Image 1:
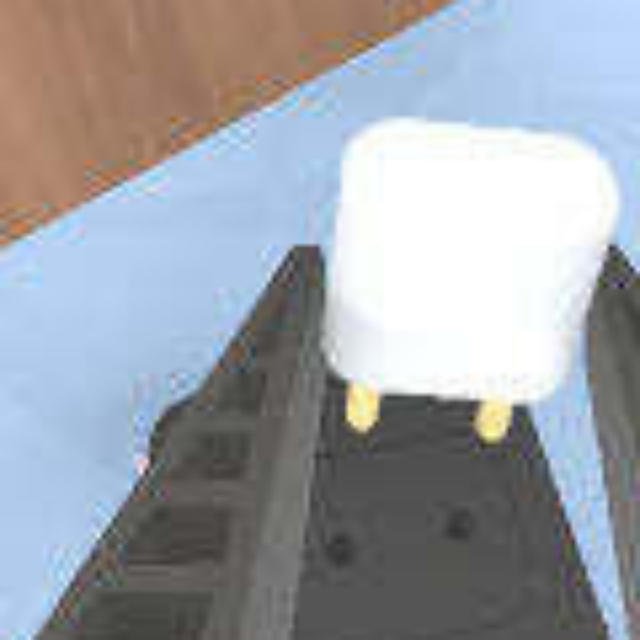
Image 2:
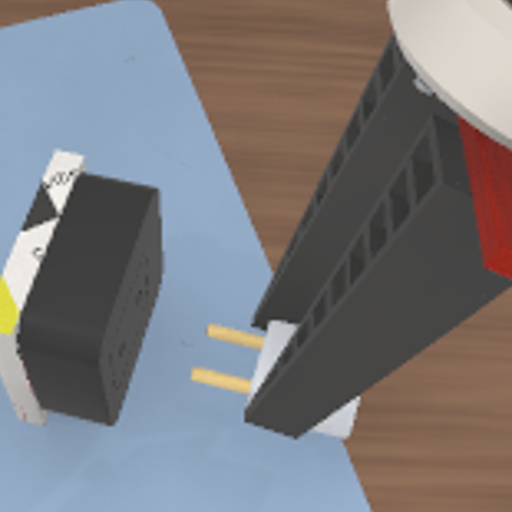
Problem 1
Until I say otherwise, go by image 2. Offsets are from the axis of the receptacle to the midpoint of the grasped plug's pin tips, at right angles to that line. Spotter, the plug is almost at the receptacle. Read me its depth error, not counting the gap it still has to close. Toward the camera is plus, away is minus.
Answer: -2.7 mm
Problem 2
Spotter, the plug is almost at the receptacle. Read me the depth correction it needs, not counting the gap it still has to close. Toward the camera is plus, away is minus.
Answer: +2.7 mm
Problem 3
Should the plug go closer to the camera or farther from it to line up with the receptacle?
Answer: Closer
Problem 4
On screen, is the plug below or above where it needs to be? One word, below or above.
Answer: below
